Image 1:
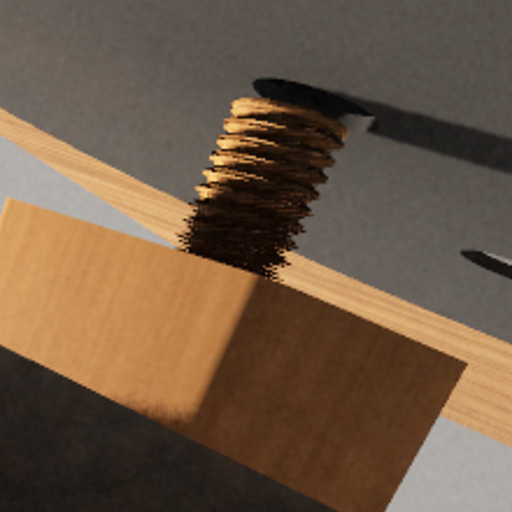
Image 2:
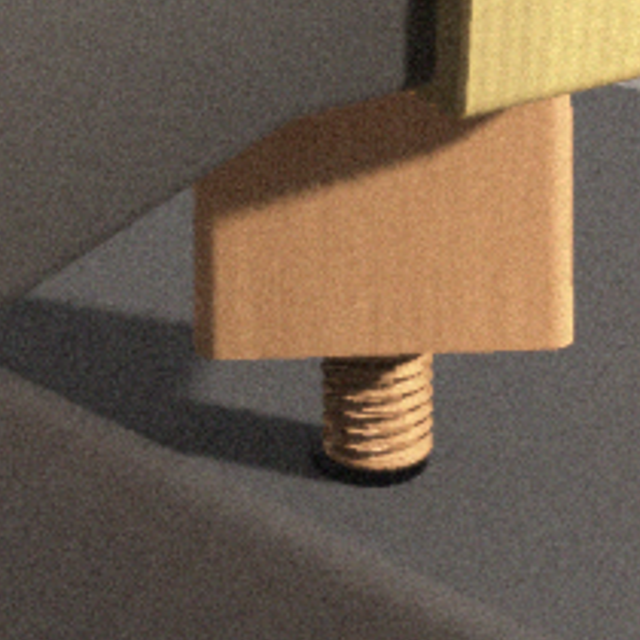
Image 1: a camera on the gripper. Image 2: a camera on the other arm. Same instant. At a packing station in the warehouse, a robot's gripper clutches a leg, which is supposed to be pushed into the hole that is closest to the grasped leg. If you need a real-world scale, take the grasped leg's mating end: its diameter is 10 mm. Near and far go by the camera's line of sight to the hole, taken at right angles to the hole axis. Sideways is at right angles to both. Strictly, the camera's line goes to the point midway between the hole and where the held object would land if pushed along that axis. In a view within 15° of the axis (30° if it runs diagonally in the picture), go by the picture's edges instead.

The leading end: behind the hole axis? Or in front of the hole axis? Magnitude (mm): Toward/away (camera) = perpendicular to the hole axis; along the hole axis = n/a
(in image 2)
1.2 mm in front

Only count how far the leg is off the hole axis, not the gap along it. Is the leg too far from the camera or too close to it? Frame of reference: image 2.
Too close to the camera, by 1.2 mm.

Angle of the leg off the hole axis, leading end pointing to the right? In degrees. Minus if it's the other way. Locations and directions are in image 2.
3.2

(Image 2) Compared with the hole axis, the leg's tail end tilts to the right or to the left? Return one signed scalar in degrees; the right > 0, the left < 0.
-3.2

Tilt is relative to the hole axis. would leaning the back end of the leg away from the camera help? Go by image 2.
no

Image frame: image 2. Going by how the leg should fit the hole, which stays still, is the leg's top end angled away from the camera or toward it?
The top end is angled 4.8 degrees away from the camera.
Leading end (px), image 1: (290, 115)
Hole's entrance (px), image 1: (313, 105)
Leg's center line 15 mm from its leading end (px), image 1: (223, 269)
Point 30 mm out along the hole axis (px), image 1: (150, 394)
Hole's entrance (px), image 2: (368, 456)
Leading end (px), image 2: (377, 447)
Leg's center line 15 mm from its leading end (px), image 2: (375, 290)
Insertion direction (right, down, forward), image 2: [-0.01, 0.83, 0.56]
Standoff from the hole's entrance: 1.7 mm
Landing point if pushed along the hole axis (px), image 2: (376, 463)
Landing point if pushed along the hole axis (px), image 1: (299, 98)
